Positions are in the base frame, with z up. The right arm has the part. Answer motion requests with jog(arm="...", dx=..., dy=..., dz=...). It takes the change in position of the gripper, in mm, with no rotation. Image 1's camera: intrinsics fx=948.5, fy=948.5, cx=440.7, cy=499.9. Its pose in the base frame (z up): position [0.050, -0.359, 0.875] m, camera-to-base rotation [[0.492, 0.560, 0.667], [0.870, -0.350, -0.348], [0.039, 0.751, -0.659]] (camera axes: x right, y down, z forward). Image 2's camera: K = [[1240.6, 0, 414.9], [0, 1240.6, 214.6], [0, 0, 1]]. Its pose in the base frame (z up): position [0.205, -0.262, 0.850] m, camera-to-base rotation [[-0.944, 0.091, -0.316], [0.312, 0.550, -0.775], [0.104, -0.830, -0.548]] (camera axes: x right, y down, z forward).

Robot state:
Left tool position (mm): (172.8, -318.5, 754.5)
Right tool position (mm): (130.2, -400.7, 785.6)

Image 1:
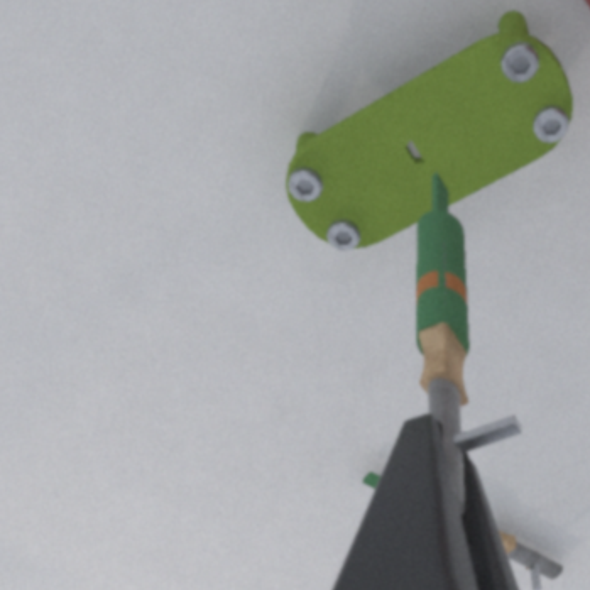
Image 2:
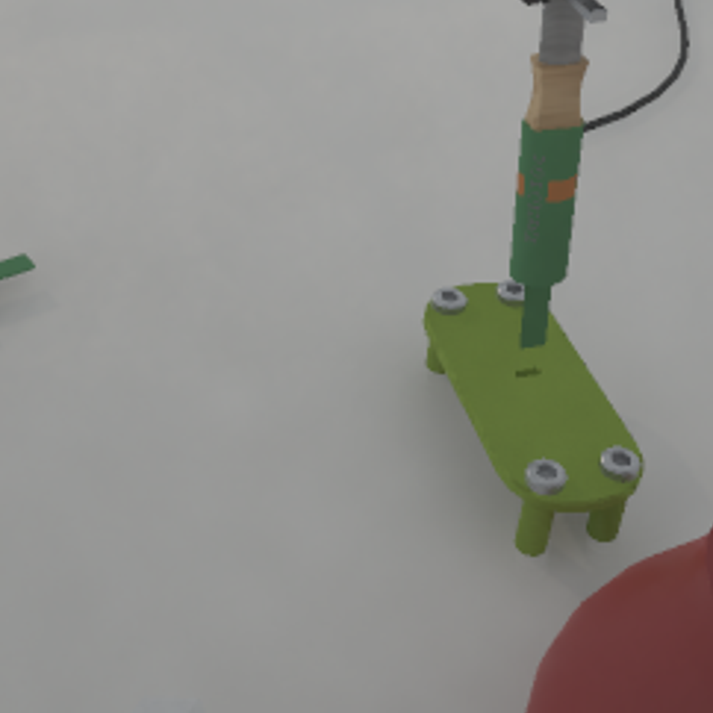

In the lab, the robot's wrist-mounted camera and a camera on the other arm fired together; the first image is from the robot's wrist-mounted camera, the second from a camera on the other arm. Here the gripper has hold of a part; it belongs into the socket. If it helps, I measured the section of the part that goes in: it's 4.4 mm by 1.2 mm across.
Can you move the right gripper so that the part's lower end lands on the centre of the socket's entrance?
jog(arm="right", dx=-2.4, dy=-3.4, dz=-9.0)
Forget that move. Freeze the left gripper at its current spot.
jog(arm="left", dx=0.0, dy=0.0, dz=0.0)
